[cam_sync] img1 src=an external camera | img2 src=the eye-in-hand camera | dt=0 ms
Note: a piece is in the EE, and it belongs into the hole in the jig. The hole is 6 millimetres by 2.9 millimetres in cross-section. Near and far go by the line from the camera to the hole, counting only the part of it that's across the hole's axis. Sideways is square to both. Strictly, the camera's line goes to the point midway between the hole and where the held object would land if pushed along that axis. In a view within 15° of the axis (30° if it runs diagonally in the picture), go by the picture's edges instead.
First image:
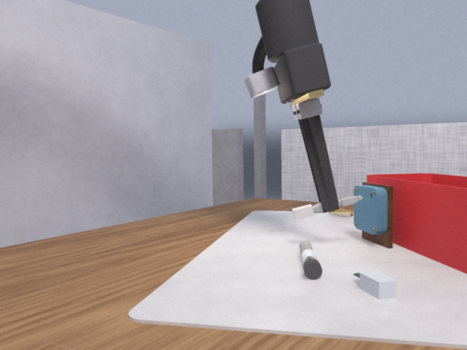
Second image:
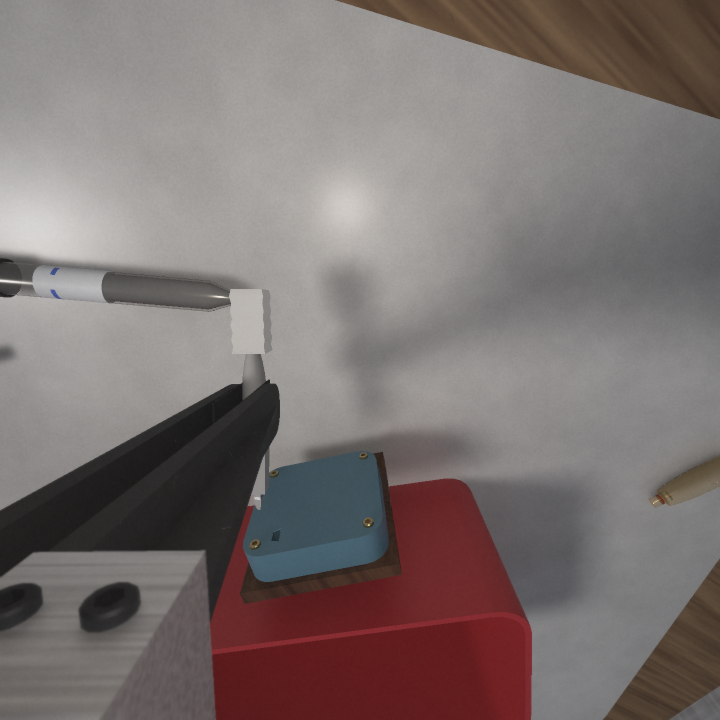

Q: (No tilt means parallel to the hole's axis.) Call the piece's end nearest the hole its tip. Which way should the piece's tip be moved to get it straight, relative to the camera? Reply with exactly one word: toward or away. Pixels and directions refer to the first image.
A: away
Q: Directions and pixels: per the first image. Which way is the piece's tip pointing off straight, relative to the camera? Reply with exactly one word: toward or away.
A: toward
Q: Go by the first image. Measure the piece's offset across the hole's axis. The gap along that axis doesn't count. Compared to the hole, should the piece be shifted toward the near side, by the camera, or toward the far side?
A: Toward the far side, 2.6 mm.
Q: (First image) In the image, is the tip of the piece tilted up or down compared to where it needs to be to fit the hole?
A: up
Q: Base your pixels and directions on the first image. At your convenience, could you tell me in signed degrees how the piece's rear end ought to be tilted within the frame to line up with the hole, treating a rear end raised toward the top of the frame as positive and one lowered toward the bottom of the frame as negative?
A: +12°
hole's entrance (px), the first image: [371, 195]
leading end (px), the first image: [362, 197]
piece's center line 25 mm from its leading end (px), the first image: [340, 202]
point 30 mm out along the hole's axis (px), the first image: [346, 196]
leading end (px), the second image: [259, 508]
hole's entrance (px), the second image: [275, 535]
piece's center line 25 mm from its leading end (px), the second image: [256, 442]
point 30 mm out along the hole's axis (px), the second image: [251, 470]
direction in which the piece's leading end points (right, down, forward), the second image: [0.01, 0.99, 0.13]
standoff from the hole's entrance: 12.3 mm
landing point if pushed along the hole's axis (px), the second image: [269, 533]
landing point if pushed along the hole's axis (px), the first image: [372, 197]
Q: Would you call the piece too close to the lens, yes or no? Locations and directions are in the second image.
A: No
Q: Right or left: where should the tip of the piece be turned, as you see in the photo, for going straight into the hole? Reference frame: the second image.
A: right
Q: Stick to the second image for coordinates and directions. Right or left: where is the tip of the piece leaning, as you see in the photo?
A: left
